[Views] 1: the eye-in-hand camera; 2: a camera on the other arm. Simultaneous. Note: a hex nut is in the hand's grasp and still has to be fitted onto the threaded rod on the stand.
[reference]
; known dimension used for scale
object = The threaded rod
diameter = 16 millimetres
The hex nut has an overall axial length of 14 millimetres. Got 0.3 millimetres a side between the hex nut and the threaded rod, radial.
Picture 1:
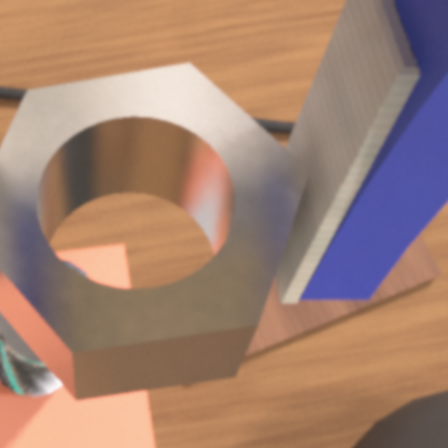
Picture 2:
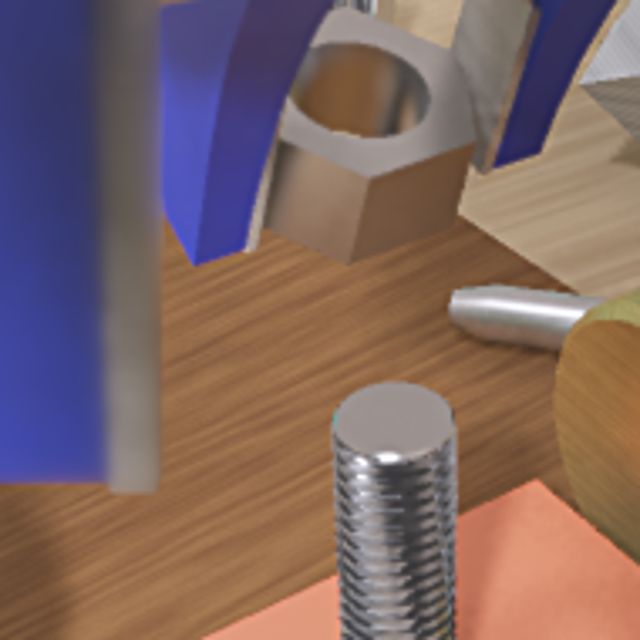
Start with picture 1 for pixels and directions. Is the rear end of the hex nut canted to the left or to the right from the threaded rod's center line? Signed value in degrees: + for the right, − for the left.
-6.3

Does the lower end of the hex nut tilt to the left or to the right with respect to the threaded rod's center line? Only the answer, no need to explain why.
Right

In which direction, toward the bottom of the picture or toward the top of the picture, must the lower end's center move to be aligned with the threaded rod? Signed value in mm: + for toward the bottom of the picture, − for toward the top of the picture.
-2

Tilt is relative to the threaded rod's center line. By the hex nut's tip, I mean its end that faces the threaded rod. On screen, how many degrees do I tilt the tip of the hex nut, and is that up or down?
12.2°, up

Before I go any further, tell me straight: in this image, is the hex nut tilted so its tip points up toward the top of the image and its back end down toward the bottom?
No
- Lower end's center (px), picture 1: (129, 266)
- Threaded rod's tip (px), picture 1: (47, 311)
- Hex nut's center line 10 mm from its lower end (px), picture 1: (133, 218)
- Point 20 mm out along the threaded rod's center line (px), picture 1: (58, 281)
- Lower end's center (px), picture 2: (337, 178)
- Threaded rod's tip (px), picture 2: (393, 417)
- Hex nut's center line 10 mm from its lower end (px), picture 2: (352, 113)
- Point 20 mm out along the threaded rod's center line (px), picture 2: (391, 288)
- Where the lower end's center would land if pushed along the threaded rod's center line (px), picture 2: (345, 423)
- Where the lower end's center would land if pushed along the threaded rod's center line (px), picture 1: (89, 325)

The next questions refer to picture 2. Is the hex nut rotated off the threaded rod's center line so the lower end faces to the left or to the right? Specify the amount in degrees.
Left, 11.2°

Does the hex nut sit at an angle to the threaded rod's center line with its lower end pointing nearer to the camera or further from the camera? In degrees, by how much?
Further, 8.1°
